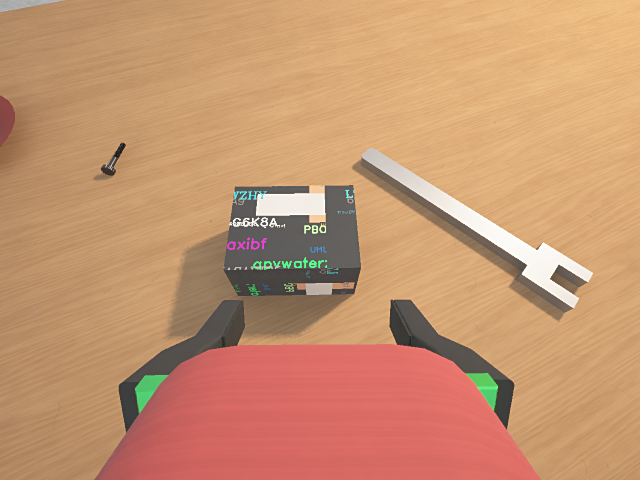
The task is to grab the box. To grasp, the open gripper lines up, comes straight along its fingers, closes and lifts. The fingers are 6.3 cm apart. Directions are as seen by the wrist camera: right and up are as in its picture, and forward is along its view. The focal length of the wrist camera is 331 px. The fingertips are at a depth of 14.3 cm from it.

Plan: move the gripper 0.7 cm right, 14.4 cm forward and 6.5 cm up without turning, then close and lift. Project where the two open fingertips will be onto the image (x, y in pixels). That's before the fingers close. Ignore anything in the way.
(290, 202) and (362, 202)

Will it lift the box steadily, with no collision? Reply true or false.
false

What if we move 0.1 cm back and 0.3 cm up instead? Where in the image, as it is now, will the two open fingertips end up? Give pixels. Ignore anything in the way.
(243, 307) and (390, 307)

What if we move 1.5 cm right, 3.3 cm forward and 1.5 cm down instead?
(286, 329) and (405, 328)
